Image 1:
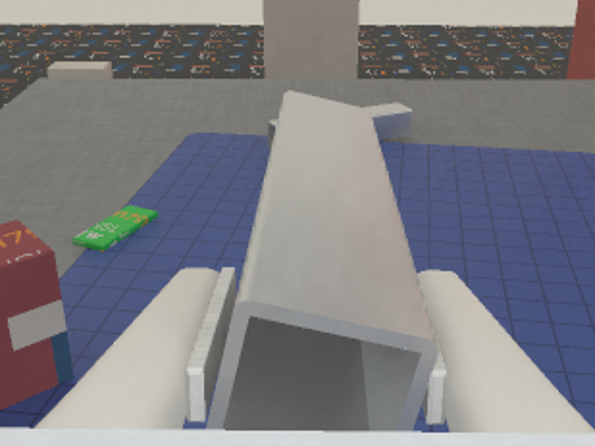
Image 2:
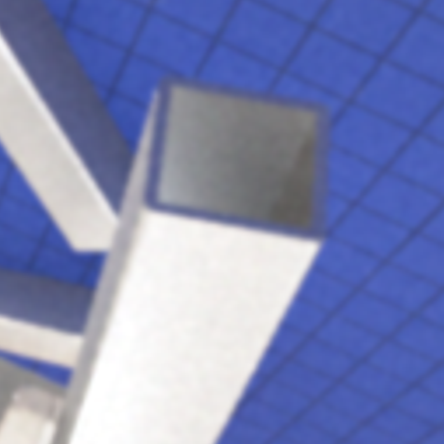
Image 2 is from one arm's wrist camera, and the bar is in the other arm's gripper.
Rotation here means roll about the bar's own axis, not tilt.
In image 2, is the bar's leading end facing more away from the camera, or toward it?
toward

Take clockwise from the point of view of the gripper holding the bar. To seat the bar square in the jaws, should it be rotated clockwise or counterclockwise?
counterclockwise

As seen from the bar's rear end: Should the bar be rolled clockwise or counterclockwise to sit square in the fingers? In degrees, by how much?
counterclockwise, 13.2 degrees

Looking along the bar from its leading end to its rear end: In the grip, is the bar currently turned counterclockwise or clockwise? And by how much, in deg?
counterclockwise, 13.2 degrees
